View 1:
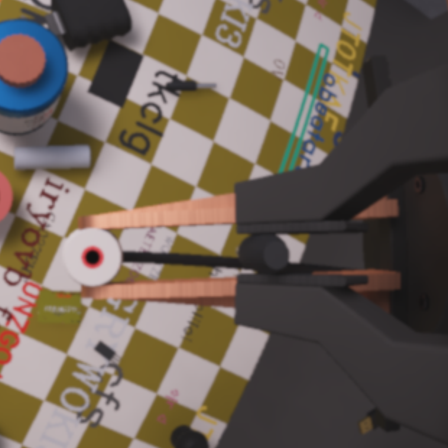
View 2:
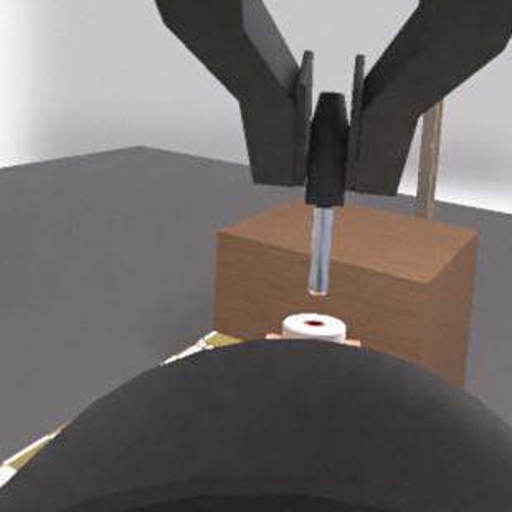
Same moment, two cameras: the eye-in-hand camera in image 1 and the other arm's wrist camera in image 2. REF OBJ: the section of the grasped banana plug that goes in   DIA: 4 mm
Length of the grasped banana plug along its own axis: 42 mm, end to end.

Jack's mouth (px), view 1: (92, 257)
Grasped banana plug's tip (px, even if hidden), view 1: (242, 251)
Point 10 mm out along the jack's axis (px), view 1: (92, 257)
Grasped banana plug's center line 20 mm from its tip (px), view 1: (256, 253)
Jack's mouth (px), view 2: (314, 323)
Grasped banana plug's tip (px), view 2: (317, 293)
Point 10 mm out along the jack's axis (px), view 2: (317, 286)
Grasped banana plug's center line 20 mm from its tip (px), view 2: (324, 195)
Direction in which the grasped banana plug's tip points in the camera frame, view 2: [-0.07, 0.99, -0.14]
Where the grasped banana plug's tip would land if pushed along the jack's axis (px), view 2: (310, 382)
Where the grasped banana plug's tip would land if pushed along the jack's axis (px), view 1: (227, 251)
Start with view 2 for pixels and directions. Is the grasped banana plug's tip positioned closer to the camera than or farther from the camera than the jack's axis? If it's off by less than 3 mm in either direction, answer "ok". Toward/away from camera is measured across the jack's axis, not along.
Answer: Closer
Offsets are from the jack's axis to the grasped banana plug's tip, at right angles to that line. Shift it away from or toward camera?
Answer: Away
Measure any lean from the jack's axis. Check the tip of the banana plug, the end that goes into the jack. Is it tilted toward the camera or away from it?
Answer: Toward the camera
